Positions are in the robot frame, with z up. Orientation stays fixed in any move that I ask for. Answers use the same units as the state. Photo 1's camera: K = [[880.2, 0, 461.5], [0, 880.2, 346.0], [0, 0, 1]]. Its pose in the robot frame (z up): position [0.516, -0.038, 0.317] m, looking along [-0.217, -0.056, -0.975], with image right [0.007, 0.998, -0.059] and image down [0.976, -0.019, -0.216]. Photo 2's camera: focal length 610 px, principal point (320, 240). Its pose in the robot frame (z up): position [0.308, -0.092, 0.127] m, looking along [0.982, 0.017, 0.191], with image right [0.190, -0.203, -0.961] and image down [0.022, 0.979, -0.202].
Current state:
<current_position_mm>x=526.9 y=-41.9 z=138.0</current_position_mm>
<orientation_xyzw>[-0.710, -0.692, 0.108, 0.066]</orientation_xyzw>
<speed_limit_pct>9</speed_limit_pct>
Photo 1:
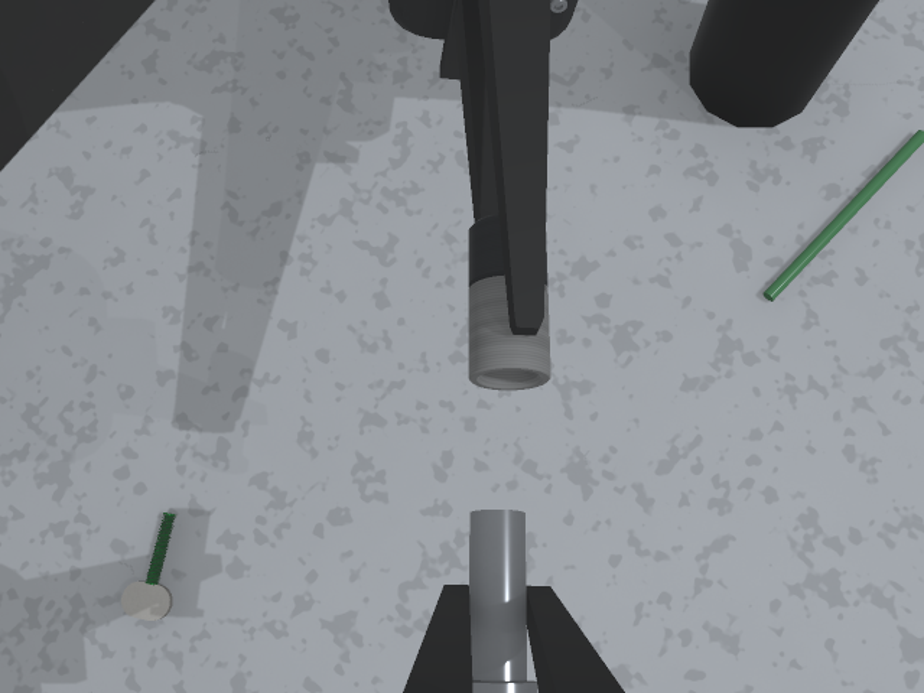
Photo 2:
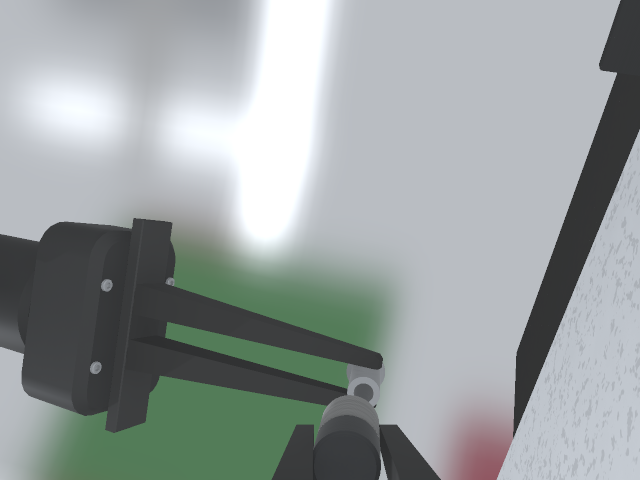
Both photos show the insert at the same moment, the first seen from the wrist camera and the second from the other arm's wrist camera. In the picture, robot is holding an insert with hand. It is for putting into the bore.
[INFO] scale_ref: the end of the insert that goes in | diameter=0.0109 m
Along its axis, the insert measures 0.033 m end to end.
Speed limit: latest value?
9%
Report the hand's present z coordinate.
138.0 mm
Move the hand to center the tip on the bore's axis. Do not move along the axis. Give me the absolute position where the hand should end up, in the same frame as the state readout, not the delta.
x=526.6 y=-39.0 z=140.9
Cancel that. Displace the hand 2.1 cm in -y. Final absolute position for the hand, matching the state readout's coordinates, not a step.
x=526.9 y=-62.9 z=138.0
